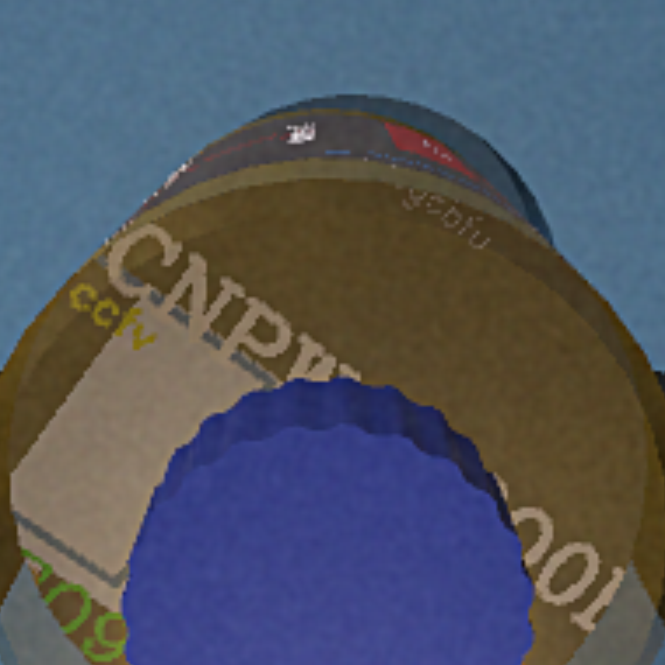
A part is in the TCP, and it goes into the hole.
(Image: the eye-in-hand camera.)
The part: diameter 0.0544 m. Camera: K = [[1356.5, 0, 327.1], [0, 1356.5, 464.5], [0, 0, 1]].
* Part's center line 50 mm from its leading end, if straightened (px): [327, 432]
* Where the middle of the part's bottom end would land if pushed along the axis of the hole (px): [327, 311]
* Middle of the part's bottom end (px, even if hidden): [327, 322]
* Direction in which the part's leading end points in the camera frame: [0.00, -0.31, 0.95]
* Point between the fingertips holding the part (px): [327, 464]
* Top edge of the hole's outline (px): [353, 94]
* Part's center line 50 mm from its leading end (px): [327, 432]
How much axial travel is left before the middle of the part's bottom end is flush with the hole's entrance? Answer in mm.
Can't tell exactly when looking along the axis: probably 0 to 13 mm. A side view would help.
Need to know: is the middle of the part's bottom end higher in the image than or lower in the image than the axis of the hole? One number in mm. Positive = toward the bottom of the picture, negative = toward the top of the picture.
0
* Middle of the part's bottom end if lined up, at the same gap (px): [353, 322]
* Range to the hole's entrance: 18.5 cm
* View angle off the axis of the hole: 11.8 degrees
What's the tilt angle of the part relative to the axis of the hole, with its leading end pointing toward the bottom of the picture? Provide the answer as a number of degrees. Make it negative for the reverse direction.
0.0
